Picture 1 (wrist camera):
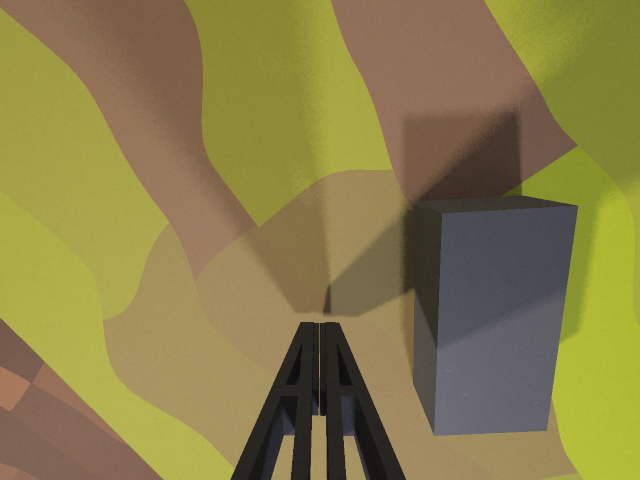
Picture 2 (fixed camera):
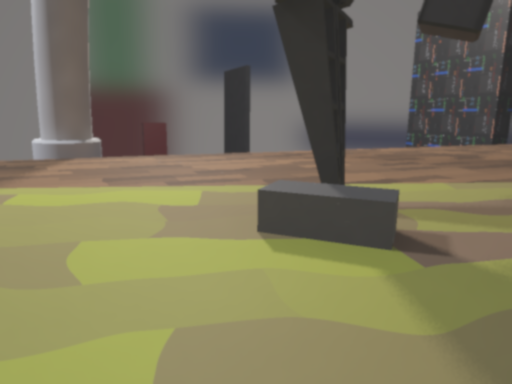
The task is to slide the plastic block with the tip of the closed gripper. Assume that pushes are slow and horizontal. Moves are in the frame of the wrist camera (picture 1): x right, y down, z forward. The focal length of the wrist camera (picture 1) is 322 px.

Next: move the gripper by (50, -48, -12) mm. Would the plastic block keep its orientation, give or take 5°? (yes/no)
no

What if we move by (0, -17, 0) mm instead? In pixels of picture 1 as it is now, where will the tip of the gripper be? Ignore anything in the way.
(319, 280)
